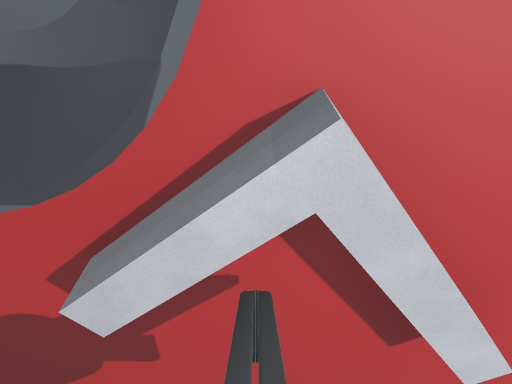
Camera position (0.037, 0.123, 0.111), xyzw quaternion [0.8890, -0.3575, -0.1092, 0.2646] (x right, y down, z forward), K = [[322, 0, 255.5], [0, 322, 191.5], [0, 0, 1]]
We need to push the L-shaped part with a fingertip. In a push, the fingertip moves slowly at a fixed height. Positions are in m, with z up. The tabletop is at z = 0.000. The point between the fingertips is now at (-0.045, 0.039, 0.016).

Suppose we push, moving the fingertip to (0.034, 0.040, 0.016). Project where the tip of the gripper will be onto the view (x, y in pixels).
(415, 190)

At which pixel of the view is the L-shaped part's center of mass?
(318, 255)

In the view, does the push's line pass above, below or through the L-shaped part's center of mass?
Through it

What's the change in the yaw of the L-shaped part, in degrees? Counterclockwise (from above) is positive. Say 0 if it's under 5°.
0
